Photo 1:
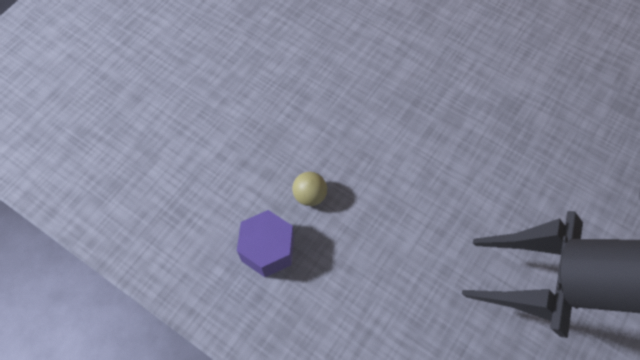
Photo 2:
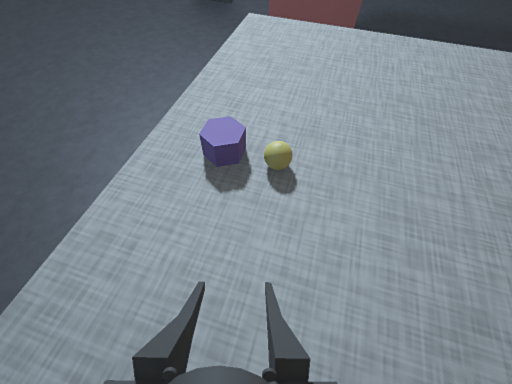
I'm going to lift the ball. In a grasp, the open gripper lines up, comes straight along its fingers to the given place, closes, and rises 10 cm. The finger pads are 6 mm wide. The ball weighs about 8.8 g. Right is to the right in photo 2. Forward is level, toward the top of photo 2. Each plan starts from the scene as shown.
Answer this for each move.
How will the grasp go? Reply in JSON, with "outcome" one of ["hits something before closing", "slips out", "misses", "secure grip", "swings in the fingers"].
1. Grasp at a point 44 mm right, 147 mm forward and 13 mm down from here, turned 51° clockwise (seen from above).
{"outcome": "slips out"}
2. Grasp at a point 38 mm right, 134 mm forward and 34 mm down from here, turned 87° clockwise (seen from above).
{"outcome": "hits something before closing"}
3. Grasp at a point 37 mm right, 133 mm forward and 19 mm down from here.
{"outcome": "slips out"}
